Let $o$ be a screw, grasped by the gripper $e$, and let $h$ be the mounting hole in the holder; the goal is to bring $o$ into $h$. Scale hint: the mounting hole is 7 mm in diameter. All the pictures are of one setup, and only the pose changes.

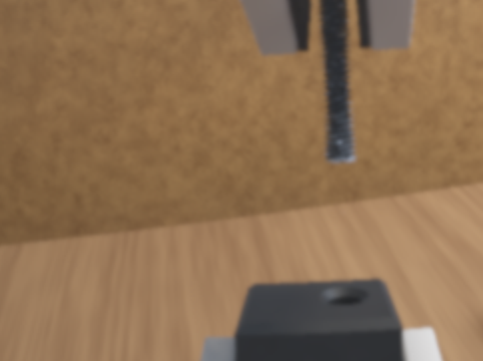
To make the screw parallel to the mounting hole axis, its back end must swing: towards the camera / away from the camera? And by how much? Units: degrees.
0°
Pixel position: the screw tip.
(340, 161)

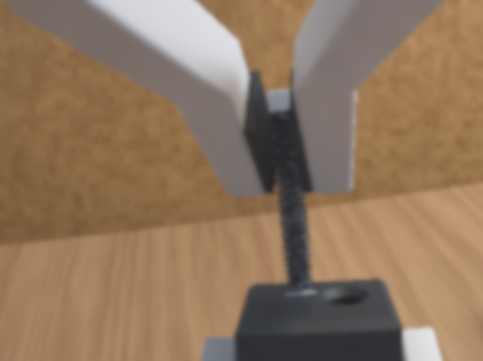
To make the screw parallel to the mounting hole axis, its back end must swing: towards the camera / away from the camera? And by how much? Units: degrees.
towards, 22°
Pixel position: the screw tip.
(300, 295)

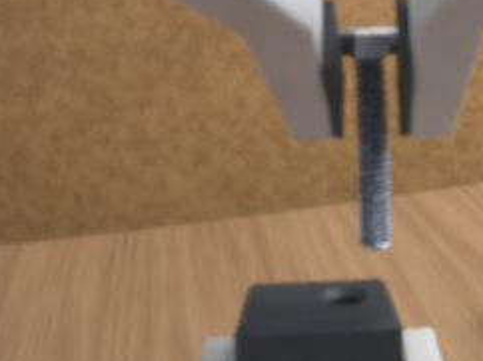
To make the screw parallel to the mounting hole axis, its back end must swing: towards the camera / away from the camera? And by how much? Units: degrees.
away, 8°
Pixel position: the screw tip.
(375, 243)

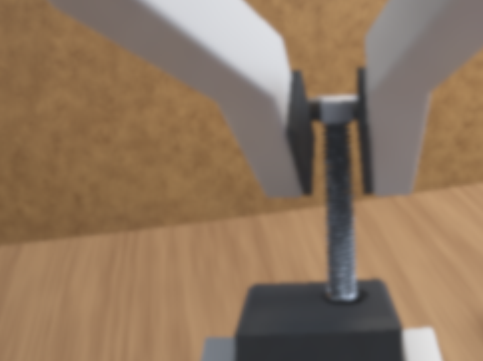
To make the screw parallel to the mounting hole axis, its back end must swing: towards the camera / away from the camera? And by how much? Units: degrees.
0°
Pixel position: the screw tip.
(341, 295)

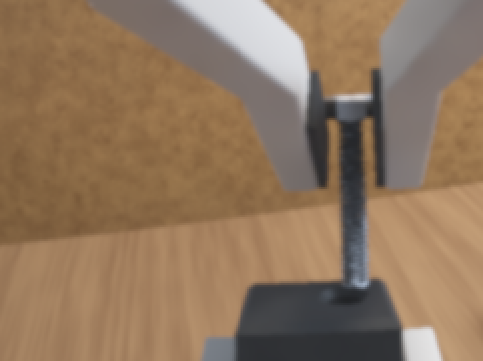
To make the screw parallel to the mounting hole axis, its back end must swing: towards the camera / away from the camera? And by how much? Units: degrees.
0°
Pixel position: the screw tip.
(355, 283)

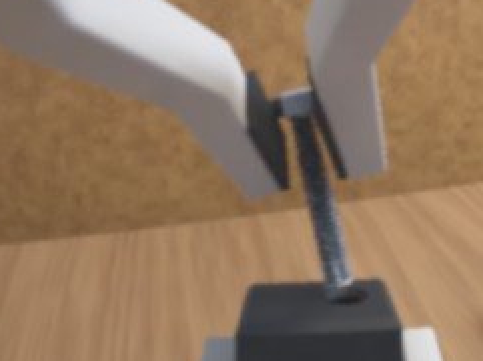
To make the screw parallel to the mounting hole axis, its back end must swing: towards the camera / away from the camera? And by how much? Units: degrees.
towards, 1°
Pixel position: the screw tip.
(339, 283)
